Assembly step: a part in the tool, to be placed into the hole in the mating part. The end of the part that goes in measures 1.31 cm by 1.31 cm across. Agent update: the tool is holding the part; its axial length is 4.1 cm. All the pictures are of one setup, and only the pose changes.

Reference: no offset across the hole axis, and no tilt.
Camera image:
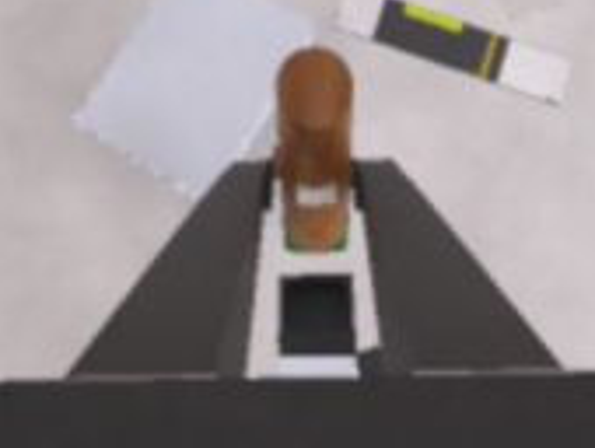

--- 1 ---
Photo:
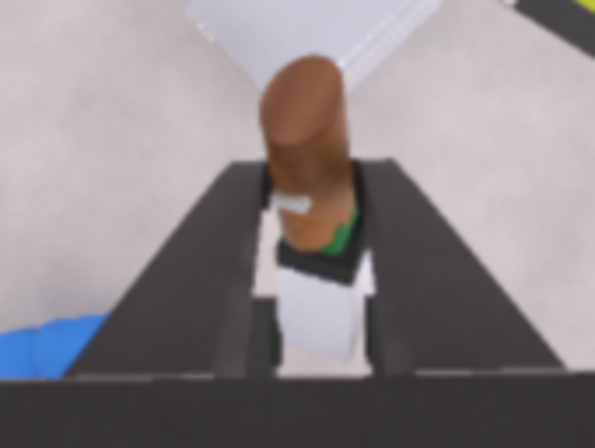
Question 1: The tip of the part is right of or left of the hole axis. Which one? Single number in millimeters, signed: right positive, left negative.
-1.5
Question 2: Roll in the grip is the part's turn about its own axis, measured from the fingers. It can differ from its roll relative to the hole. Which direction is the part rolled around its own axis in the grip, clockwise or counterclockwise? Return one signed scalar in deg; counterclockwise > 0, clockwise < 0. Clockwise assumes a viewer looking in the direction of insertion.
-22
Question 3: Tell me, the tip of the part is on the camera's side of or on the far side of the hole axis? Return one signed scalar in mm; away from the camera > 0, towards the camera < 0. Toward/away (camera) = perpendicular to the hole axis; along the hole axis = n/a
-5.0
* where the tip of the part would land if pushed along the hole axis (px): (320, 245)
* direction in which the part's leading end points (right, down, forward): [0.08, 0.65, 0.76]

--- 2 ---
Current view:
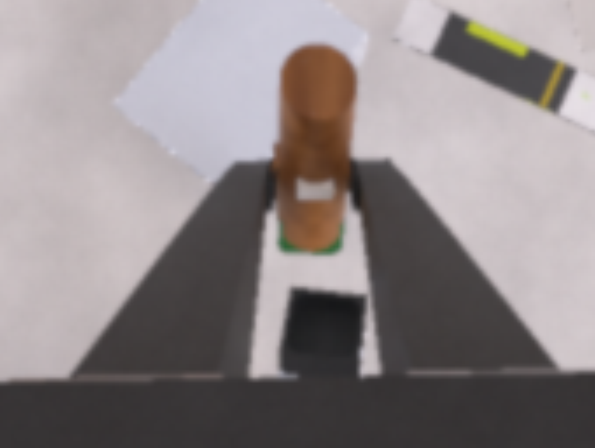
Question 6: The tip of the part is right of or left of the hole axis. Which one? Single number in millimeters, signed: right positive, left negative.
-3.3
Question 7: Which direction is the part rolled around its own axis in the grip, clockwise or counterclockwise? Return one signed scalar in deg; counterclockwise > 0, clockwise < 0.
0
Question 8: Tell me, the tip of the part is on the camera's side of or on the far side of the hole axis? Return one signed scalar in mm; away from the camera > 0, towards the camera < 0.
7.5
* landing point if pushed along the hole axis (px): (309, 294)
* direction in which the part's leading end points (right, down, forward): [-0.05, 0.76, 0.65]

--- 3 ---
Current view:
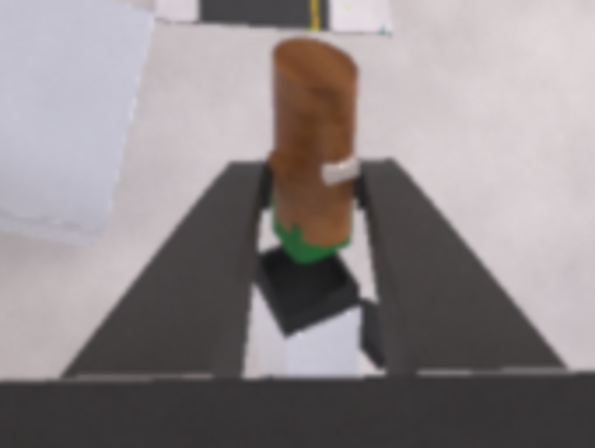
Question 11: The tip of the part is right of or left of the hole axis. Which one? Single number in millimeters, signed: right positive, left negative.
1.7
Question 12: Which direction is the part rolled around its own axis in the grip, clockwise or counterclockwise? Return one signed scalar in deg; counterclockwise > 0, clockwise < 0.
29
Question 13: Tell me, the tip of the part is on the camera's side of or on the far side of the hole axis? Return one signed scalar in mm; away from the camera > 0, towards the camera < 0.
1.1
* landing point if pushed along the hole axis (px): (312, 266)
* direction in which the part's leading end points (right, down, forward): [-0.02, 0.86, 0.52]

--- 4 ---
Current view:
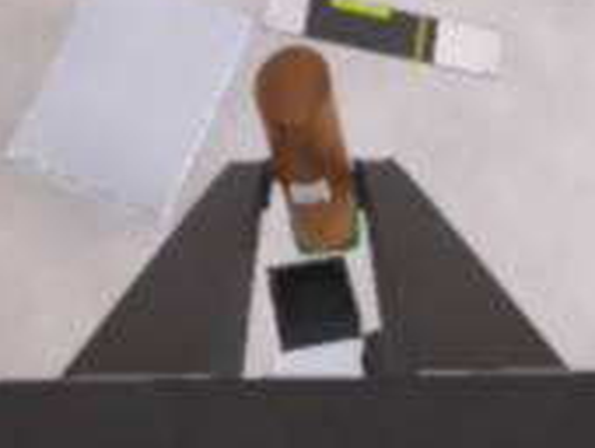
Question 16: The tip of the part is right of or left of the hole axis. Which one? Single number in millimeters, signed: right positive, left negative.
3.6
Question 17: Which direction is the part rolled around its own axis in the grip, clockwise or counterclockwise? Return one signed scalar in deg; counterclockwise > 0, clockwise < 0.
0
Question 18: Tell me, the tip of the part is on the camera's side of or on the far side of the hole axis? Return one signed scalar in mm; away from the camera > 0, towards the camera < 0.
3.1
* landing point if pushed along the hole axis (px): (329, 280)
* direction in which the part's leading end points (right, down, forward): [0.16, 0.73, 0.66]

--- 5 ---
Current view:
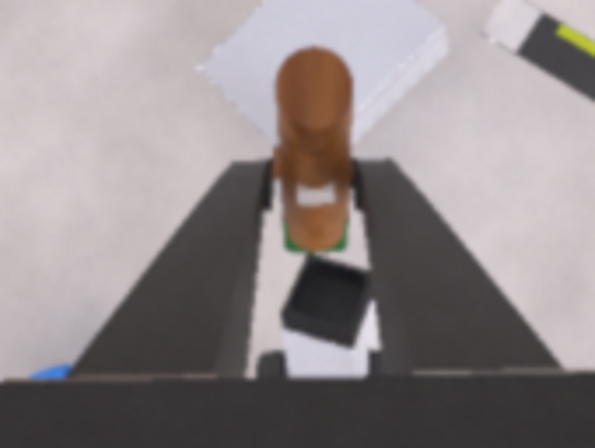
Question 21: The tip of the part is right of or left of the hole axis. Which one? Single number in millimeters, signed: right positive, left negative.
-1.8
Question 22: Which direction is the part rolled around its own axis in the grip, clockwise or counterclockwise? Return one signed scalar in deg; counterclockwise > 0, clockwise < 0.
0
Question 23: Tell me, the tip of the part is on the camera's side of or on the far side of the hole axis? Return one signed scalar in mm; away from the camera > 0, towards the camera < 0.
-4.1
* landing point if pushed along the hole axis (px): (322, 308)
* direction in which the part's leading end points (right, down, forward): [0.00, 0.72, 0.69]

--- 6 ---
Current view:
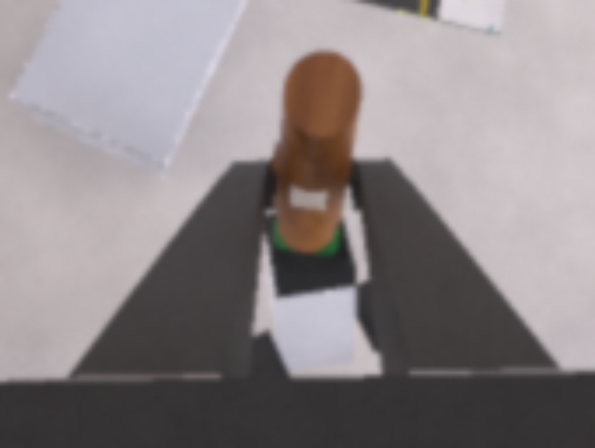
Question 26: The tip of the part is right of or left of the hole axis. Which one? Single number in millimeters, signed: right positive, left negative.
-0.3
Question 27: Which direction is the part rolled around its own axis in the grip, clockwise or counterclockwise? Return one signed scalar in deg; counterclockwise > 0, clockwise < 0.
-7
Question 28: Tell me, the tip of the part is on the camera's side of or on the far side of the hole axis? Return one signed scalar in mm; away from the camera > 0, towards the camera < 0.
-4.2
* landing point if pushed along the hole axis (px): (308, 256)
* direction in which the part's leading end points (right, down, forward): [-0.08, 0.68, 0.73]

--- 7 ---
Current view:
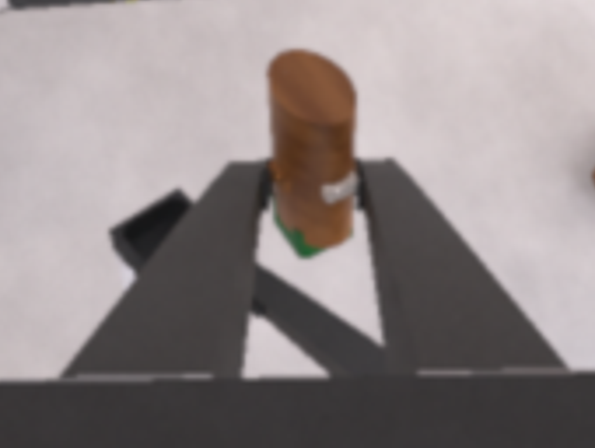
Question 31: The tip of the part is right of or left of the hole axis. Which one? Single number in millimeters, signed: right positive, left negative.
29.6
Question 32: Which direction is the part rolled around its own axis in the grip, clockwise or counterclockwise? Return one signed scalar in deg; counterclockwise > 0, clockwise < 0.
30
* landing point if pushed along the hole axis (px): (313, 228)
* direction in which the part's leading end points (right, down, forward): [0.00, 0.72, 0.69]
